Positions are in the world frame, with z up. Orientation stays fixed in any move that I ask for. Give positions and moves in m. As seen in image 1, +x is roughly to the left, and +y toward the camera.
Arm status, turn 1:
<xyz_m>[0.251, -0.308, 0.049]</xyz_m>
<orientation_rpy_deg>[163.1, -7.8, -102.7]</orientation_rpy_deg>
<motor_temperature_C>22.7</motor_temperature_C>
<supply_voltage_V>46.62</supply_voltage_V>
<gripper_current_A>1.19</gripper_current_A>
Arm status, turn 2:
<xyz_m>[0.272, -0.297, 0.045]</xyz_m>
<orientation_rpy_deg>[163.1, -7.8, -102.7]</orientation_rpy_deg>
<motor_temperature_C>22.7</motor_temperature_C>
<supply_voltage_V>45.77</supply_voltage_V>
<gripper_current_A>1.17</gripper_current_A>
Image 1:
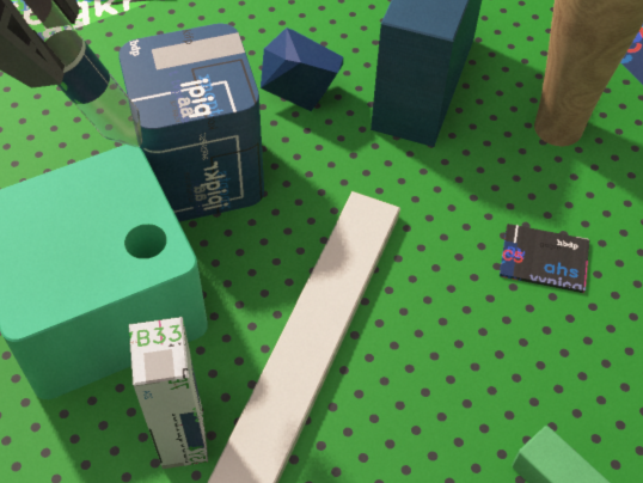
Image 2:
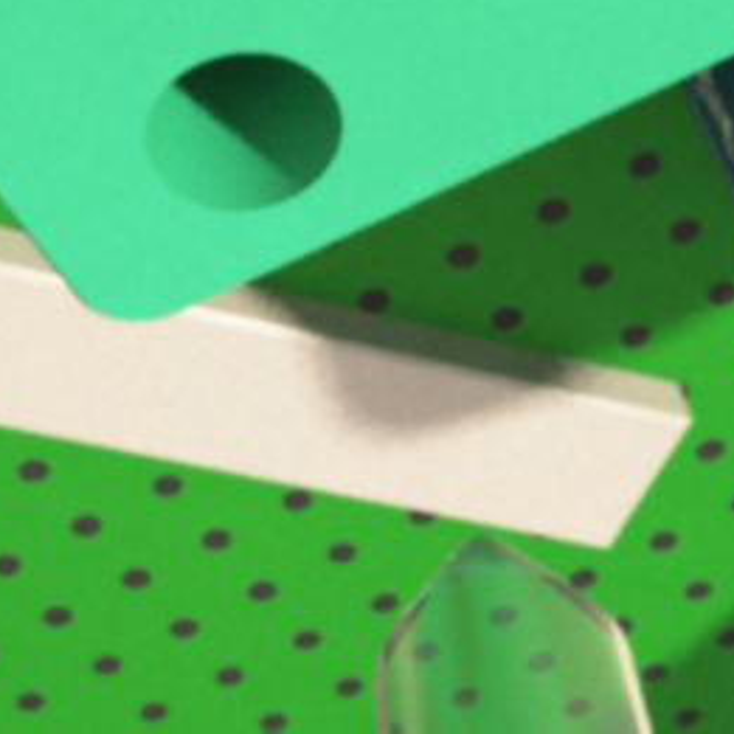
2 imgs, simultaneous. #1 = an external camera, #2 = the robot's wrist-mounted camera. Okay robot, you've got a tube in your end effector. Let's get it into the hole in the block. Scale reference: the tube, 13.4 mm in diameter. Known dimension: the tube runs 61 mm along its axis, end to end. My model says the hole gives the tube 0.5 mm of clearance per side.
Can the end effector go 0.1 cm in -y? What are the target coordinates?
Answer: [0.272, -0.298, 0.045]
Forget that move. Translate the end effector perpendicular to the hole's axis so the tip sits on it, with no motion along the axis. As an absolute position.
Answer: [0.275, -0.287, 0.045]
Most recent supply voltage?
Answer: 45.77 V
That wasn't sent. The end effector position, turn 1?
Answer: [0.251, -0.308, 0.049]
